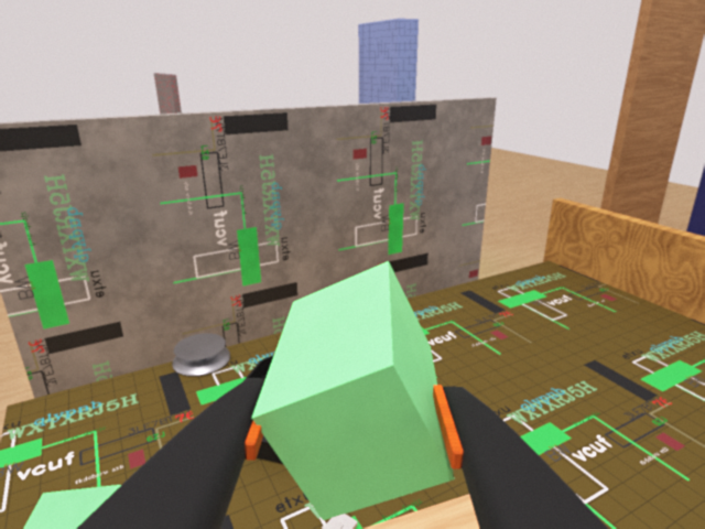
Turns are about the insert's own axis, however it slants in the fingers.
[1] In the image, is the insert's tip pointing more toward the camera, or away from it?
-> Away
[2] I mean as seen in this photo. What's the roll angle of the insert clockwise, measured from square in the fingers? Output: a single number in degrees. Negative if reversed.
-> -28
